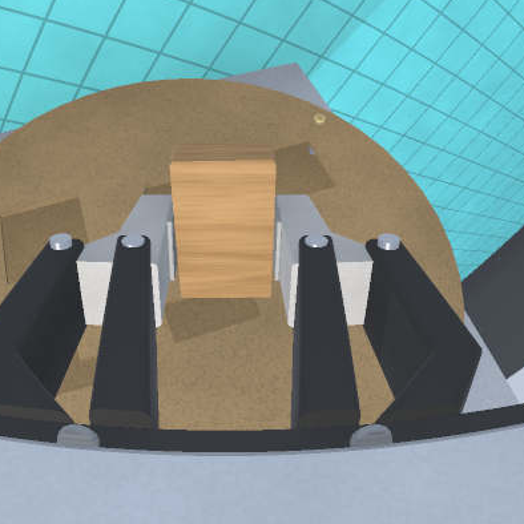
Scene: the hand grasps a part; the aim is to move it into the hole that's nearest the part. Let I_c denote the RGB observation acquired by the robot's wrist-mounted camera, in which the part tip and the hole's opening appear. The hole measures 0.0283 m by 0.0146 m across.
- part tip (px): (226,287)
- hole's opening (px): (211,310)
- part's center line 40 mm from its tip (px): (222,156)
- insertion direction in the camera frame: [0.00, 0.66, 0.75]
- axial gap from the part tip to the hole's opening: 24.4 mm
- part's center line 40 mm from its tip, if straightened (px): (226,195)
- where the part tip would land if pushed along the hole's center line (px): (225,324)
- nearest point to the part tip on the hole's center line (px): (209,271)
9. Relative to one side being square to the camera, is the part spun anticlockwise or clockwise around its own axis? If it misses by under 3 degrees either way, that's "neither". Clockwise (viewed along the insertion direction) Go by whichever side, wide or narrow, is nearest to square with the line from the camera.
neither
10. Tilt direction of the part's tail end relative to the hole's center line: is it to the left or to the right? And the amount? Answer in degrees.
left, 0.7 degrees
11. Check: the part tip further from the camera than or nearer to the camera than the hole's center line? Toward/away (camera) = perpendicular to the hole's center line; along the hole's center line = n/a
nearer
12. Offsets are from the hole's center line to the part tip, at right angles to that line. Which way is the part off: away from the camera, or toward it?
toward
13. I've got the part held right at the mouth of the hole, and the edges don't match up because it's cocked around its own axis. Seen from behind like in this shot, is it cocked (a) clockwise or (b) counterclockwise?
a
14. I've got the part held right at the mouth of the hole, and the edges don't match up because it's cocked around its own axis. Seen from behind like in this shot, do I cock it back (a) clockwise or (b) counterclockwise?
b
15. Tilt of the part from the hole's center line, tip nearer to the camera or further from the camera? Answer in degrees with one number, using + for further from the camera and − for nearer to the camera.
-19.4
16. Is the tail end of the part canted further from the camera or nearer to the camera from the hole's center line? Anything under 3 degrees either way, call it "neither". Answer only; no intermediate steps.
further
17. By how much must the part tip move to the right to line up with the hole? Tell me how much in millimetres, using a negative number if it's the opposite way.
-4.5
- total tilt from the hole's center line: 19.4 degrees
